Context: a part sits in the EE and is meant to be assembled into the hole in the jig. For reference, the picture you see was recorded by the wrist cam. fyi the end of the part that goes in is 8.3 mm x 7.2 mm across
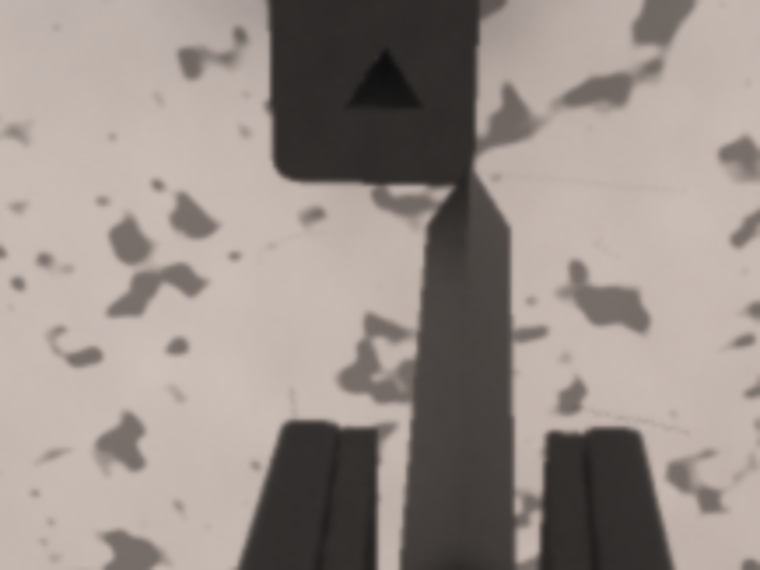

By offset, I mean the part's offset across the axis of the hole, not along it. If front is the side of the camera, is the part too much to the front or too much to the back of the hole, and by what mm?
Too much to the front, 1.5 mm.

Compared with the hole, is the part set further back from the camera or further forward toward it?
Further forward

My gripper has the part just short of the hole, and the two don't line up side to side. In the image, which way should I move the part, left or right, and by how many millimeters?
Left, 10.0 mm

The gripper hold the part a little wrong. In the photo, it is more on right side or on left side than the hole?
Right side

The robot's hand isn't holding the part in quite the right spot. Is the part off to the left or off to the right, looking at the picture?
It's off to the right.
